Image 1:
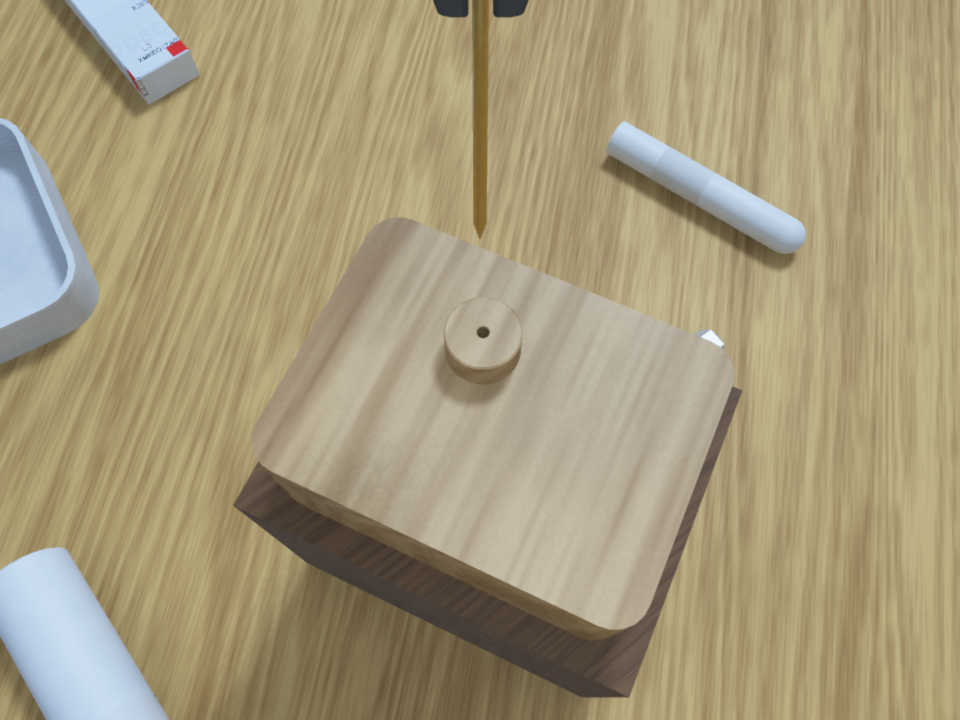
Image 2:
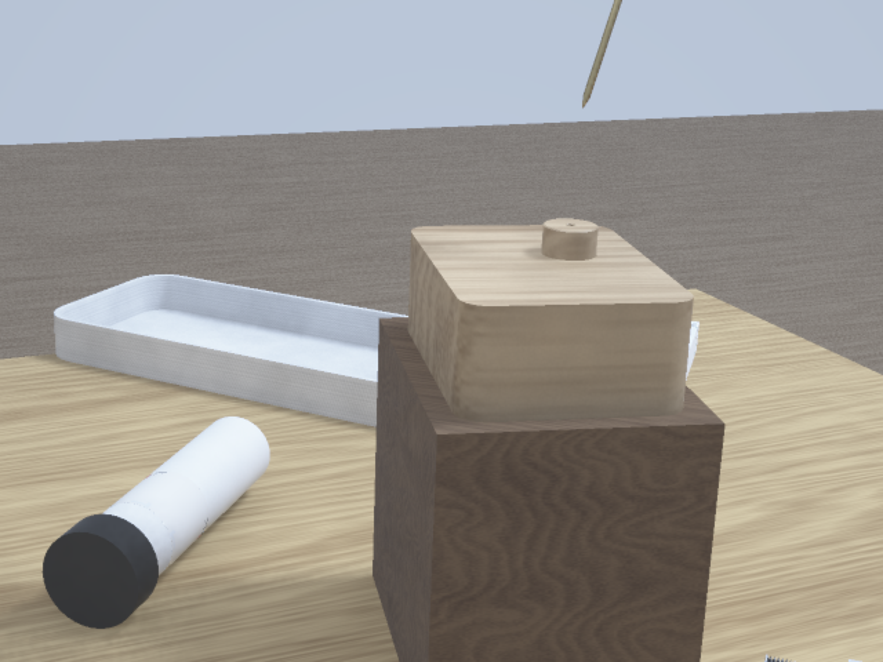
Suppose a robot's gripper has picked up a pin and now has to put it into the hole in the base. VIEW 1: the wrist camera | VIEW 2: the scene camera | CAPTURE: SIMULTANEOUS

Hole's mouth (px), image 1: [483, 332]
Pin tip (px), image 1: [479, 238]
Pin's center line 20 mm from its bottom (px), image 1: [480, 140]
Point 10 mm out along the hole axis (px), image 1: [483, 312]
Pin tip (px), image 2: [582, 108]
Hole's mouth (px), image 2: [570, 224]
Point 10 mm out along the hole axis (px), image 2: [572, 192]
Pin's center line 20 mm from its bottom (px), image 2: [603, 43]
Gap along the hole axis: 35.5 mm
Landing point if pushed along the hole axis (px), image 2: [574, 223]
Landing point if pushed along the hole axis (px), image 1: [480, 322]
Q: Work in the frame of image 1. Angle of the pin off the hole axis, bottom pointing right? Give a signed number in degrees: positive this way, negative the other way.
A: 0
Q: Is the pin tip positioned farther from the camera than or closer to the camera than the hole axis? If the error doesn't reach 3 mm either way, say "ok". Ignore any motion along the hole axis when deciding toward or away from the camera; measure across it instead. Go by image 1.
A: ok
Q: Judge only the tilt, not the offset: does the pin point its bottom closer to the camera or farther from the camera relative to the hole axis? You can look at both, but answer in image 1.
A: Closer
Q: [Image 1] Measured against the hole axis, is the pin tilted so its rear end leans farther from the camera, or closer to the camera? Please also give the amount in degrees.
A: 19° farther
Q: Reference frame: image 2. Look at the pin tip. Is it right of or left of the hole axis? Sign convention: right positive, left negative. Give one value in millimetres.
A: 1.3
